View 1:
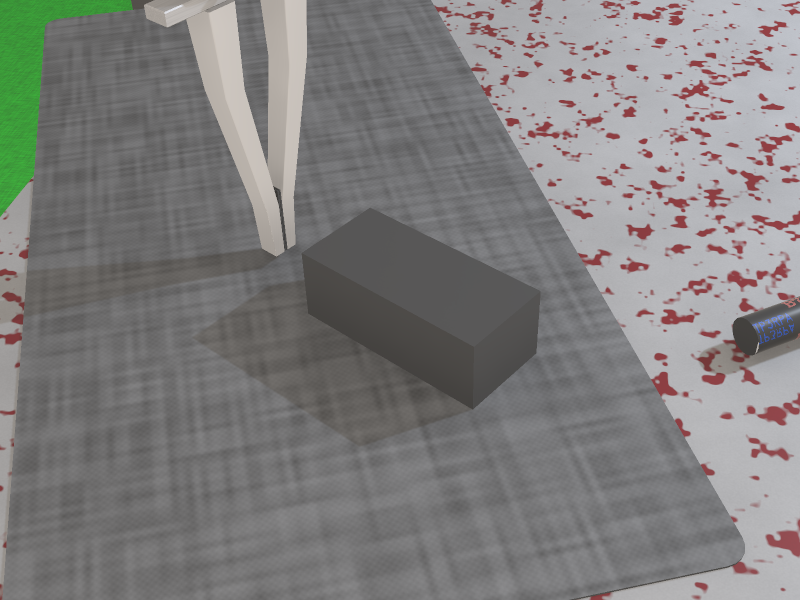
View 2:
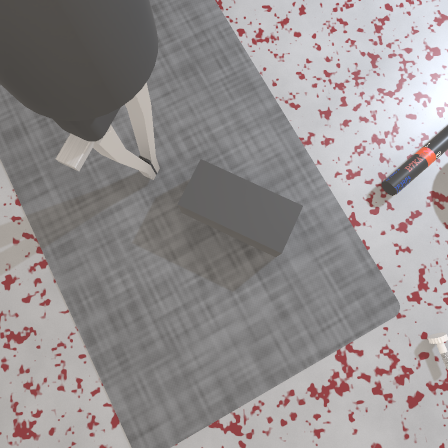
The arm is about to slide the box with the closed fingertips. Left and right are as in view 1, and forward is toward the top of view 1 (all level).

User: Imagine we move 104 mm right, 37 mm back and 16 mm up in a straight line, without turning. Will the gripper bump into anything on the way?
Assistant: Yes.
